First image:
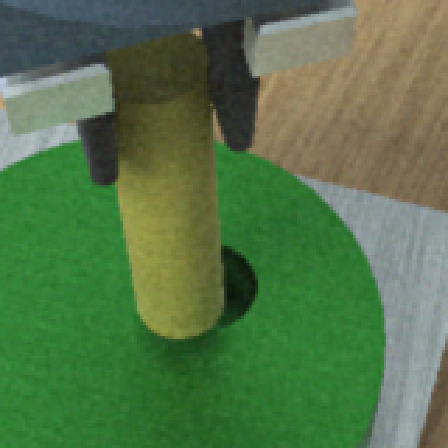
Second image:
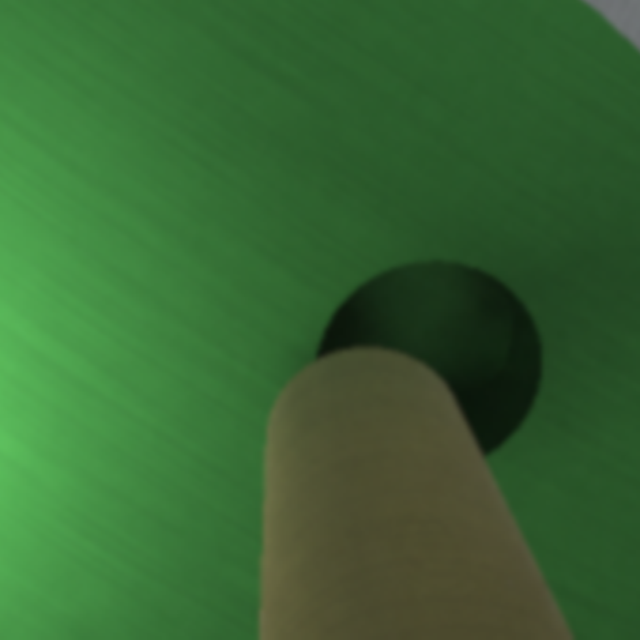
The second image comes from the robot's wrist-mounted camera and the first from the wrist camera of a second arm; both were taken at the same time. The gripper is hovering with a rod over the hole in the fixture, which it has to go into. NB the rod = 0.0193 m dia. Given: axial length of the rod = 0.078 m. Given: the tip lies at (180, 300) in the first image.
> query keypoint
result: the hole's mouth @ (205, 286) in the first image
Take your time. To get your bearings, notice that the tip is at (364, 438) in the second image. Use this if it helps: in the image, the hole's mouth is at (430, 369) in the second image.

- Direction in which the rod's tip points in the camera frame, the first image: [0.03, 0.45, 0.89]
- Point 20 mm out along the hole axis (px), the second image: (456, 426)
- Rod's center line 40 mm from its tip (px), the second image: (401, 608)
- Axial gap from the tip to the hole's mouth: 5.6 mm
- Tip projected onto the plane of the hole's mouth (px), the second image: (360, 421)
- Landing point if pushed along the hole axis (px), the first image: (182, 313)
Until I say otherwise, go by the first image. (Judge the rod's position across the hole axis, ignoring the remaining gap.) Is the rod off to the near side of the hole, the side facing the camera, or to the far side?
near
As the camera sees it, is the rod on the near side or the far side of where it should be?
the near side
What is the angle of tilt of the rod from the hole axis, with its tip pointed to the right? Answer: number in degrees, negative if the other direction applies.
0
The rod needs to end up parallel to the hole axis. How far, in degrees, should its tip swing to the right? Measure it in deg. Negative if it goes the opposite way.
0
